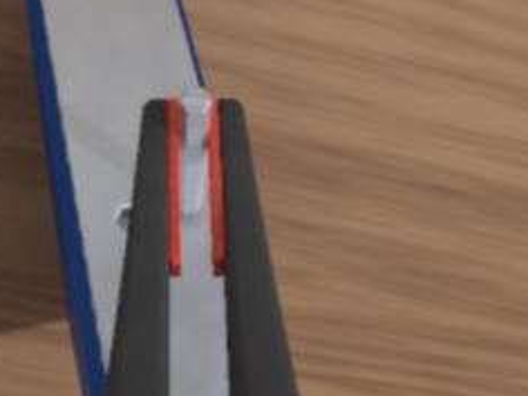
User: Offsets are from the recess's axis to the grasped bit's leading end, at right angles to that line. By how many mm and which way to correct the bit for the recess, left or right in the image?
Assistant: 9 mm left

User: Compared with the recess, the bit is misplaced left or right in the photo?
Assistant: Right

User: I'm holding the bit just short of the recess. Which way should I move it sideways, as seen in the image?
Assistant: Left.

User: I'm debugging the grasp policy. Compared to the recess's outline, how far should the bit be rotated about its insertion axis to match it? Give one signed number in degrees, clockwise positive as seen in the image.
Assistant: -12°

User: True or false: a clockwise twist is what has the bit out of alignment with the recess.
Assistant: True

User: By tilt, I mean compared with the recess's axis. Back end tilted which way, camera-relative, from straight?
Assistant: Toward the camera.

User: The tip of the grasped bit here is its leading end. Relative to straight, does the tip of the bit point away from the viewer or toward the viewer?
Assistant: away

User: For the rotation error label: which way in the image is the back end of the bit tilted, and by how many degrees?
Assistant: Left, 3°

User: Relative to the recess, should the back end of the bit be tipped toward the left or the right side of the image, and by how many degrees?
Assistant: Toward the right side, 3 degrees

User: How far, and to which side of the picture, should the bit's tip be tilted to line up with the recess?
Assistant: 3° to the left

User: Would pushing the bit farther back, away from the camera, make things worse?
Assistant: Yes
